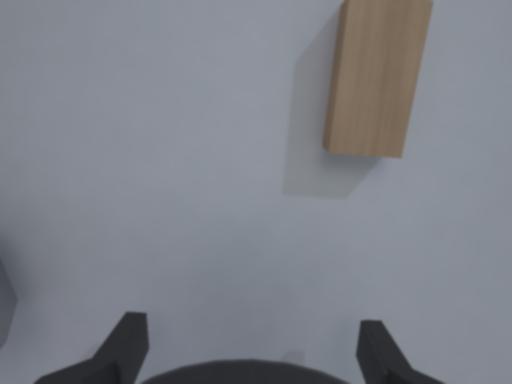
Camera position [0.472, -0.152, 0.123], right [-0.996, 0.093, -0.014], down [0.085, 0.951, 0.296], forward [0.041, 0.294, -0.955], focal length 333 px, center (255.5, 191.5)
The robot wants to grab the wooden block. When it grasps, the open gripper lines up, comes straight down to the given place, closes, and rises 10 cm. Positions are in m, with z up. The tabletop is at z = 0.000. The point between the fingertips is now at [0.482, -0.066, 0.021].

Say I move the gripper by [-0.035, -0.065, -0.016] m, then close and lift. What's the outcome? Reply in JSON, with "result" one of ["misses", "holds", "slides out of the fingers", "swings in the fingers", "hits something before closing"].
{"result": "holds"}

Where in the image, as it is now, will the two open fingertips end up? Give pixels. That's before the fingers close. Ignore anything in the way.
[224, 139] and [443, 146]
